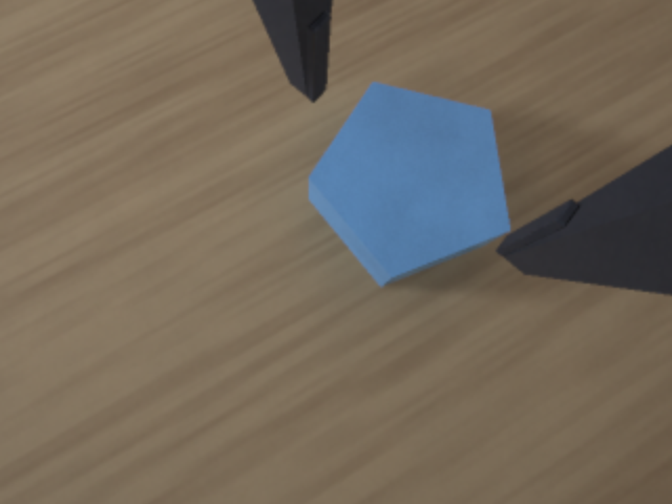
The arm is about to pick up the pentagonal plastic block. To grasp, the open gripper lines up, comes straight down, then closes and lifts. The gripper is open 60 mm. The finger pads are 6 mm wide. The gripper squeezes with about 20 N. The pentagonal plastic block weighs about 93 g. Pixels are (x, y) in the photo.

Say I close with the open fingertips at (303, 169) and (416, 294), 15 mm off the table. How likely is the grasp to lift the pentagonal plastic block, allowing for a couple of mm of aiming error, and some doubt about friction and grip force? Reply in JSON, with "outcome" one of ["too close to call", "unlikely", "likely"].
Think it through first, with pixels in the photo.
Way in: clear.
The fingers overlap it by 18 mm from their tips.
Width at the pads: 46 mm
Once gripped, the pads press on it about 20° from head-on.
Weight: about 93 g
Center of mass: (407, 184), 25 mm horizontally from the middle of where it's gripped
The pads can hold that.
Answer: {"outcome": "likely"}
